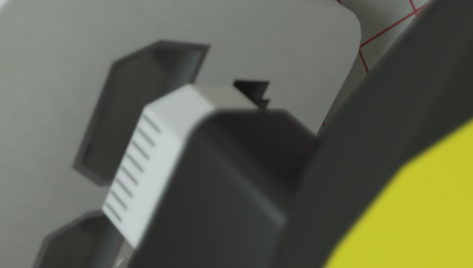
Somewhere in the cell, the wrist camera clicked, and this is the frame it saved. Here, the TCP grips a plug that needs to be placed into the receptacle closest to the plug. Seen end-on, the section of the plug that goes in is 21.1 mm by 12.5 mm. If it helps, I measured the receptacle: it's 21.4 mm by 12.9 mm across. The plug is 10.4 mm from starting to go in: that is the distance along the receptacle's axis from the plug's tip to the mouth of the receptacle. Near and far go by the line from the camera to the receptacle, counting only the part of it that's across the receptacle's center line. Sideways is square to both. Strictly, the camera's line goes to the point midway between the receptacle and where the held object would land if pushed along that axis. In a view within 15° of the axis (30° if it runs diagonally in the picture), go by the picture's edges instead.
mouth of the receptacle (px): (137, 116)
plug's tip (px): (163, 155)
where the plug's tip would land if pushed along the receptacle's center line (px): (119, 110)
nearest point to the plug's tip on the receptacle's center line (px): (181, 160)
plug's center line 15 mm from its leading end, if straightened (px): (236, 232)
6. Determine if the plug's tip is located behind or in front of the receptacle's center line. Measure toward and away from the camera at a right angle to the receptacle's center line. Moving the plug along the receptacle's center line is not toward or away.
in front
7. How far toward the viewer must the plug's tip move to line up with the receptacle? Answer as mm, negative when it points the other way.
-3.4
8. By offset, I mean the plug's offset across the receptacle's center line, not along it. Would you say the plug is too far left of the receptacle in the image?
Yes
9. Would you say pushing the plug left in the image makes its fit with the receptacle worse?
Yes
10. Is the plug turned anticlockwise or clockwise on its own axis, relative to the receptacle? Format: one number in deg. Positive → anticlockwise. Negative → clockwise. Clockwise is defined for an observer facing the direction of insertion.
0
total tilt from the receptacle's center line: 0°
